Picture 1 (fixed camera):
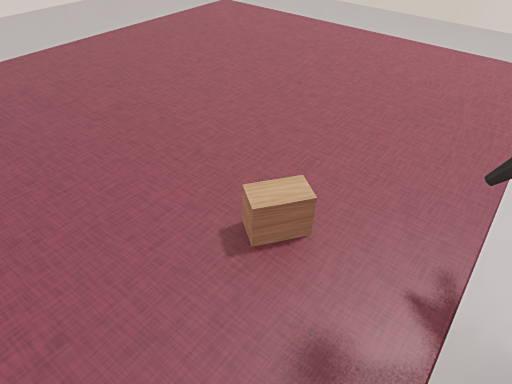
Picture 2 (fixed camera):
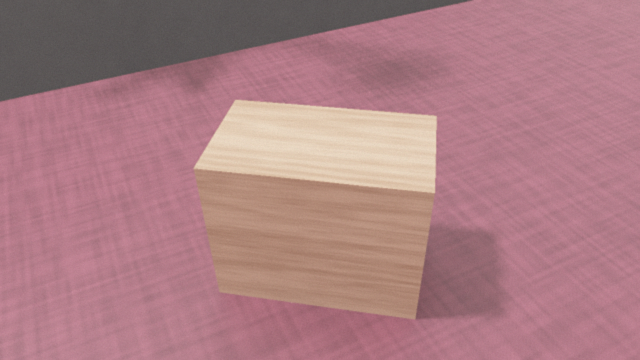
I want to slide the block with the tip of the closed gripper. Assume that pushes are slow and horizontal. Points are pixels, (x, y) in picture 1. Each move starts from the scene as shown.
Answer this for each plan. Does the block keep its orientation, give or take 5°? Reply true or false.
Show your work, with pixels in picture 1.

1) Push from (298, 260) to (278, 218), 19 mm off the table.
Center of mass: (277, 210)
The line of the push goes through the center of mass.
That leaves almost no lever to turn it.
Answer: true

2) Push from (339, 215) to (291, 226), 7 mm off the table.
Center of mass: (277, 210)
Looking along the push, its line passes 10 mm left of the center of mass.
Pushing on the left turns it clockwise.
Answer: false

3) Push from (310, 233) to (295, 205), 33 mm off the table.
Center of mass: (277, 210)
Looking along the push, its line passes 18 mm right of the center of mass.
Pushing on the right turns it counterclockwise.
Answer: false

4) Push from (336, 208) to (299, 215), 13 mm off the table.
Center of mass: (277, 210)
The line of the push goes through the center of mass.
That leaves almost no lever to turn it.
Answer: true

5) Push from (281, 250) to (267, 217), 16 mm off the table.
Center of mass: (277, 210)
Looking along the push, its line passes 10 mm left of the center of mass.
Pushing on the left turns it clockwise.
Answer: false

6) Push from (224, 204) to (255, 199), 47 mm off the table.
Center of mass: (277, 210)
The line of the push goes through the center of mass.
That leaves almost no lever to turn it.
Answer: true
